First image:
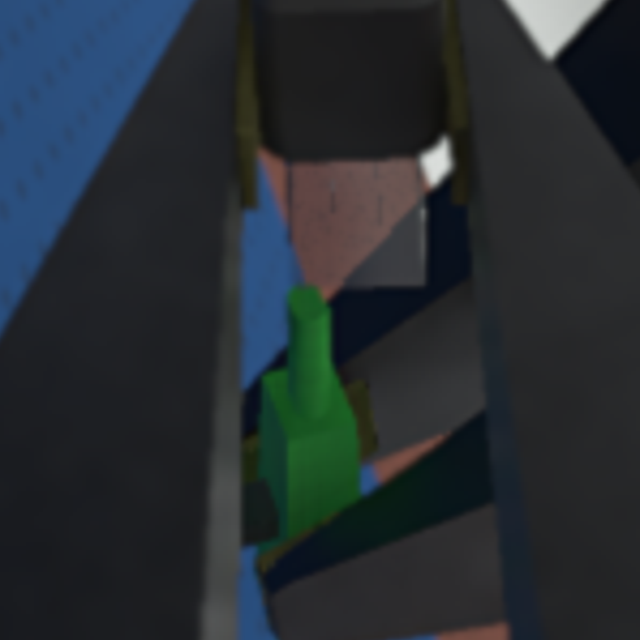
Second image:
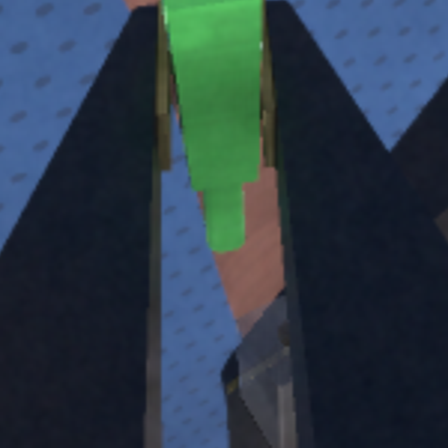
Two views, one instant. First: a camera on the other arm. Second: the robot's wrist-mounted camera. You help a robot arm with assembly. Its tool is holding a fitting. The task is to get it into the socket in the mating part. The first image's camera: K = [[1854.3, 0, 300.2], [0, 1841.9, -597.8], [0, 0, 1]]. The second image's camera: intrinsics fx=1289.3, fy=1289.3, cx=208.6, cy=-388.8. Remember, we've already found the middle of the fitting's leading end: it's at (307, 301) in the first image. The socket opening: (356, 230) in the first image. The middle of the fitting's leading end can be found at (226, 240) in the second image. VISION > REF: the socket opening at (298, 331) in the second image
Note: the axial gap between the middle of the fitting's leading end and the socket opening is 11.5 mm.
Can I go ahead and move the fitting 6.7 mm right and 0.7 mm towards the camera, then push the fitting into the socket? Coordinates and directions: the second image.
No. Roll the fitting 18° counterclockwise, as seen from its back end. Then make that move, and push it straight in.

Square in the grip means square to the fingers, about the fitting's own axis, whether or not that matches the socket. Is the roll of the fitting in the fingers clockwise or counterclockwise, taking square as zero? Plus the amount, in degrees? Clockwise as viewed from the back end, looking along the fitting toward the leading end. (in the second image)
8° counterclockwise
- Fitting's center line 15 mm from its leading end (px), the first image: (309, 459)
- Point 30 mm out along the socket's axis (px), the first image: (369, 561)
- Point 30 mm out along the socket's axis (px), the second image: (290, 89)
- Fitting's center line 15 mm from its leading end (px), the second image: (217, 115)
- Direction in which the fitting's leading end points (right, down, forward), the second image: [0.06, 0.94, 0.33]
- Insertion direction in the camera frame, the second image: [0.05, 0.93, 0.35]
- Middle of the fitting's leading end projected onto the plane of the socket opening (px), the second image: (231, 327)
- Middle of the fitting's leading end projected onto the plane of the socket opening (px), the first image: (300, 173)
